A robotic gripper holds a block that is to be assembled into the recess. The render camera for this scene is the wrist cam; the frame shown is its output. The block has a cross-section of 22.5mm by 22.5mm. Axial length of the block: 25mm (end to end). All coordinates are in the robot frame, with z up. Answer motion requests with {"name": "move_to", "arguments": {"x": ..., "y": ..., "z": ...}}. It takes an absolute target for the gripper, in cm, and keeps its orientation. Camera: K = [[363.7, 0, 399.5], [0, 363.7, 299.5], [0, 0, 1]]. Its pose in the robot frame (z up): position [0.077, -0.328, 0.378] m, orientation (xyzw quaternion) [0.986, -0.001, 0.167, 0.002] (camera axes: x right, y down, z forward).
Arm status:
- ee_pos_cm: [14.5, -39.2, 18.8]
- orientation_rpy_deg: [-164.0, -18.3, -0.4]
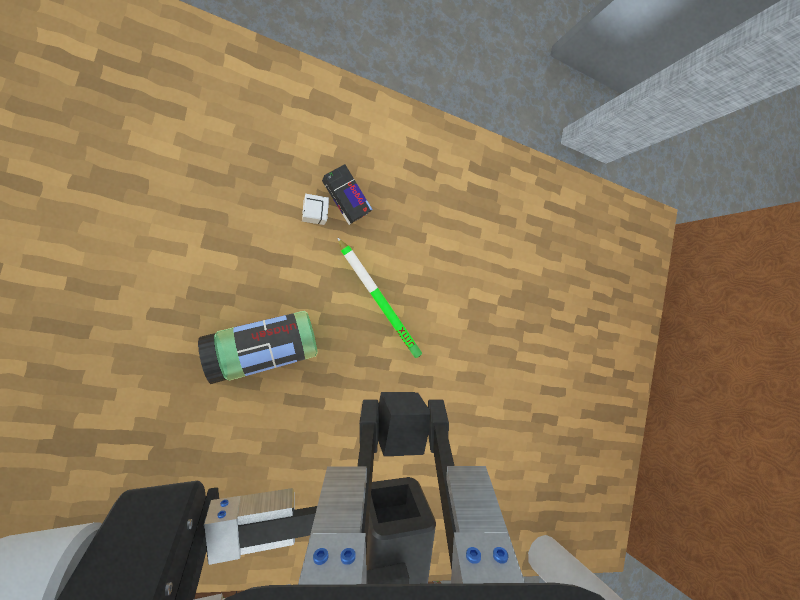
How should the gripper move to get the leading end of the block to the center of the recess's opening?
{"name": "move_to", "arguments": {"x": 14.4, "y": -42.6, "z": 18.5}}
